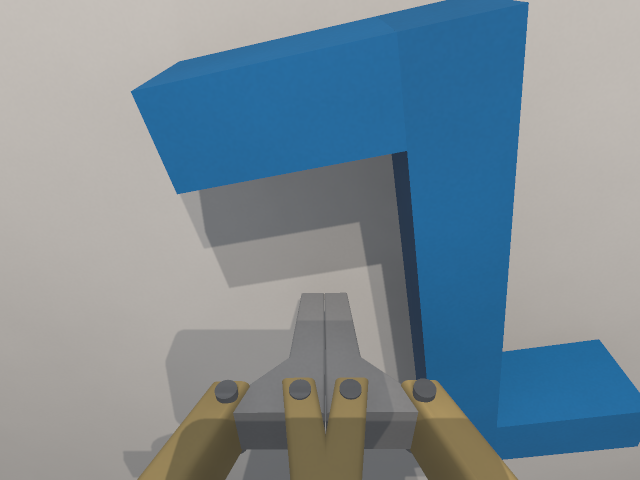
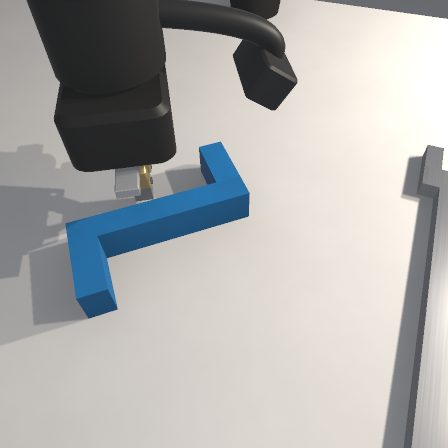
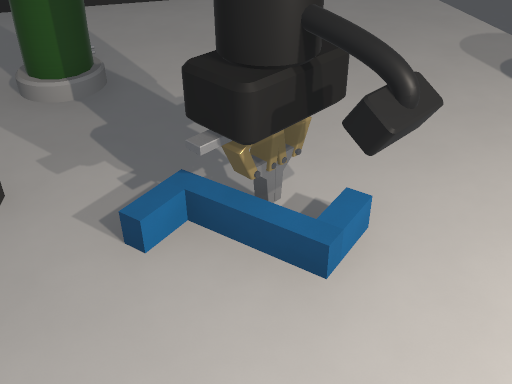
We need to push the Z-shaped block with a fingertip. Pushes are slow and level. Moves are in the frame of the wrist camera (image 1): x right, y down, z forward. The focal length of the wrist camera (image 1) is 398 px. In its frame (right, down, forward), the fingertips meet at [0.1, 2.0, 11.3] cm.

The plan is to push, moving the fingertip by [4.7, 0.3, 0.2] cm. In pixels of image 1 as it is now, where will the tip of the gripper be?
[488, 320]

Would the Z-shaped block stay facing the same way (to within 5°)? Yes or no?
No

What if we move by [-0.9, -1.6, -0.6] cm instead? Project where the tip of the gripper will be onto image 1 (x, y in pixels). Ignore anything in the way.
[291, 255]

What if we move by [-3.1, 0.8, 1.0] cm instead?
[223, 332]

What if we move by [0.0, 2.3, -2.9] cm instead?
[326, 446]
